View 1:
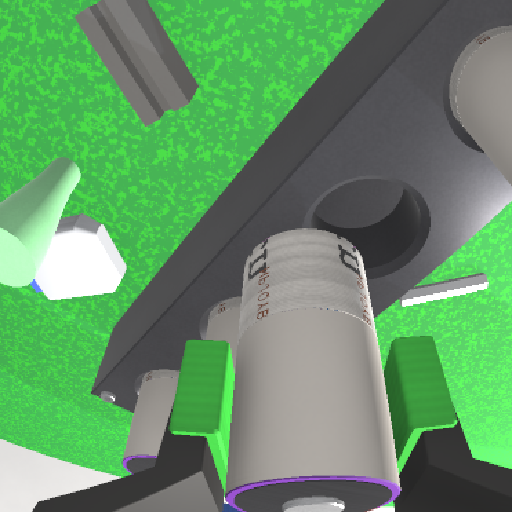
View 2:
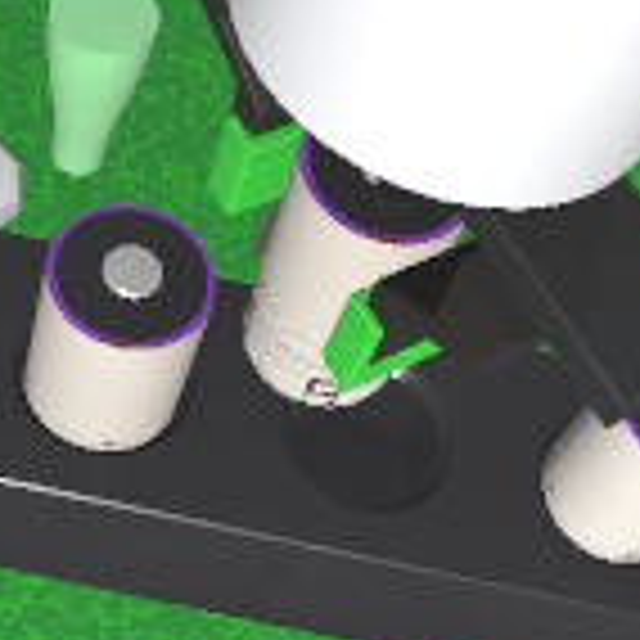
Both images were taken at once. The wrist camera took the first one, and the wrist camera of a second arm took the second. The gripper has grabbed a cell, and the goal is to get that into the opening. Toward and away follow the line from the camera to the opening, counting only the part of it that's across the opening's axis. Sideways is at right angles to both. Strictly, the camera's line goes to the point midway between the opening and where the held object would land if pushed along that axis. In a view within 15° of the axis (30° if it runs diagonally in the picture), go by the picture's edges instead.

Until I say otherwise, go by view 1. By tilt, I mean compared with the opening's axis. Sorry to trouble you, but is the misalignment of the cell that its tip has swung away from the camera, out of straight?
No
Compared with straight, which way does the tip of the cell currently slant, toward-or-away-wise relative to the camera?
Toward the camera
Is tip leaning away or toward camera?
toward
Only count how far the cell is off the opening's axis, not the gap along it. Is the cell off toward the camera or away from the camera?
away from the camera
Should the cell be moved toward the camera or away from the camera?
toward the camera
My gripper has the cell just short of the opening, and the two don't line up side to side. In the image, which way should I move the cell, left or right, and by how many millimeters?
Right, 15.4 mm
